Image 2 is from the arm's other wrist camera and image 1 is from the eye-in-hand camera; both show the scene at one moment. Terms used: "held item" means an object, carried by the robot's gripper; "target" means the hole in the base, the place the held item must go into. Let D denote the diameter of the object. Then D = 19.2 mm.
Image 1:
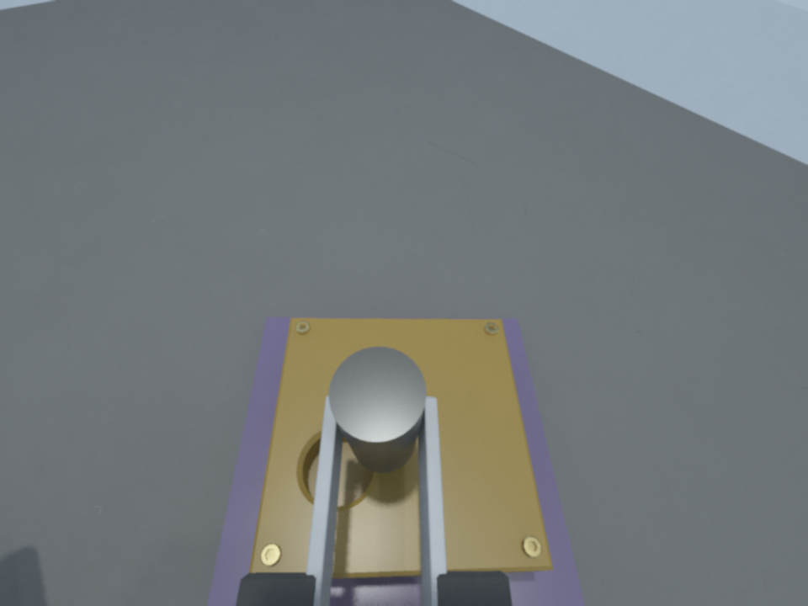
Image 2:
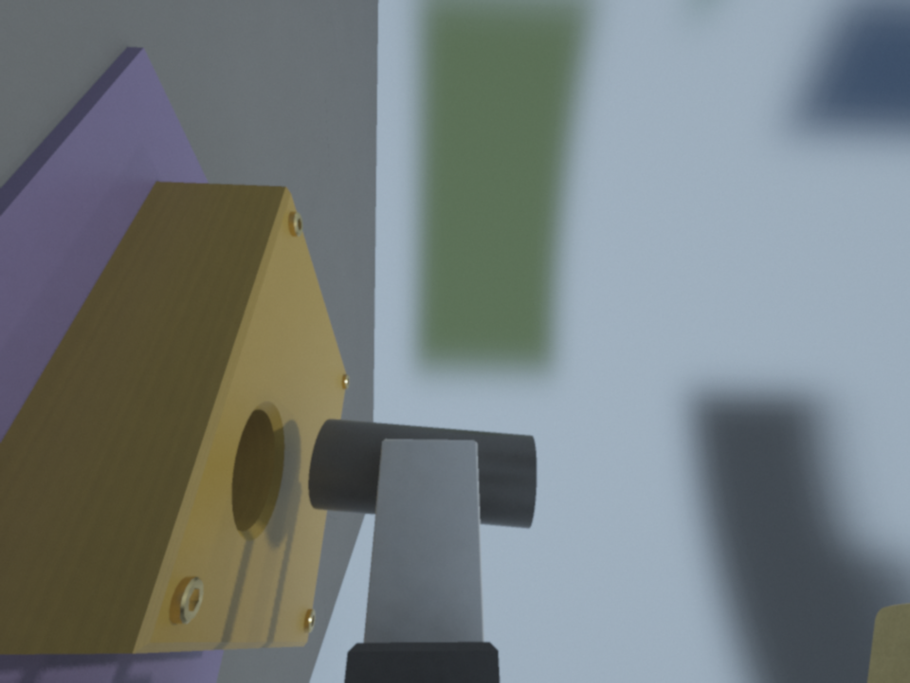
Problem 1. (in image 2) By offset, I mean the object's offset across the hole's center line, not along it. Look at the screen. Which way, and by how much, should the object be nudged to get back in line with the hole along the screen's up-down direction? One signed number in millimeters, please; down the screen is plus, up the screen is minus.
+1.2 mm
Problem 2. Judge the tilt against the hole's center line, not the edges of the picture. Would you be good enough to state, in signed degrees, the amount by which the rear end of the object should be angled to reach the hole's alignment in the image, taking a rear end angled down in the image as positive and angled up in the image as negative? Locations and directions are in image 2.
-4.1°
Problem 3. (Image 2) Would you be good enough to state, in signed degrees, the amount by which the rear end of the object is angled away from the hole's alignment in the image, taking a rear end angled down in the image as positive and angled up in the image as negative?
+4.1°
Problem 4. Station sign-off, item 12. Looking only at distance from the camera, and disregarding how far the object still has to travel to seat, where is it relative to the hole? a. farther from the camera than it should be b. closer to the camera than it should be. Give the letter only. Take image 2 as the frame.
a
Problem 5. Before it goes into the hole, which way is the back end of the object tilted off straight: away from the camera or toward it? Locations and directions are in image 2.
The back end is tilted 3.8° toward the camera.
